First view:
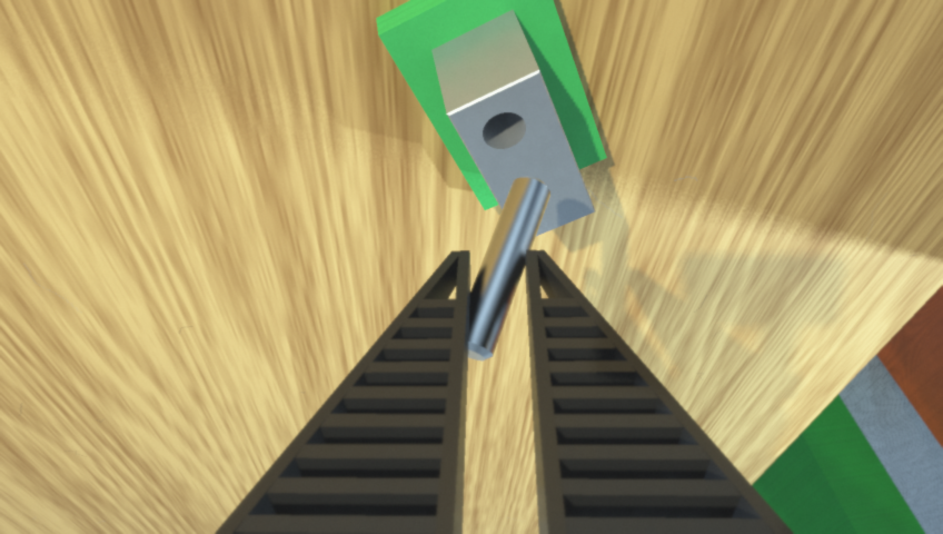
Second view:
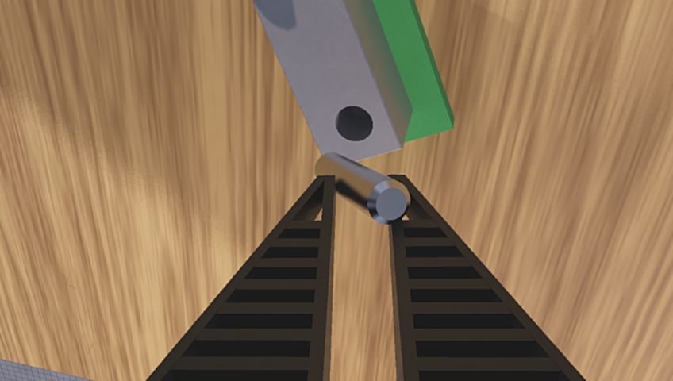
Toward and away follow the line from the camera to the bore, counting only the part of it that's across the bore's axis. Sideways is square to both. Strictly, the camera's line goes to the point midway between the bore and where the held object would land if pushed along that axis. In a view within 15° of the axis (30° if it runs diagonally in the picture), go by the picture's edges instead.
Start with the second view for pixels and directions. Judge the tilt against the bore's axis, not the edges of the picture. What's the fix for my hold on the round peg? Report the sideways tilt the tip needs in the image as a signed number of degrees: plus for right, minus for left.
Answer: 19°
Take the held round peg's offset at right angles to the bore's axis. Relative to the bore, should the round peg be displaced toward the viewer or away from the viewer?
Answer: Toward the viewer
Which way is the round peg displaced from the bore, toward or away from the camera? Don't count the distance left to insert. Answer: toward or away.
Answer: away
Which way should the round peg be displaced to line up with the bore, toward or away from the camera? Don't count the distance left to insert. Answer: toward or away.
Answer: toward
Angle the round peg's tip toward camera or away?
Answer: toward
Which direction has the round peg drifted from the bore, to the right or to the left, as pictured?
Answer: It has drifted to the left.
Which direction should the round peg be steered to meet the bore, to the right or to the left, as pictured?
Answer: It should be steered to the right.
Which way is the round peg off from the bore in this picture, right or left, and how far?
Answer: Left, 0.7 mm
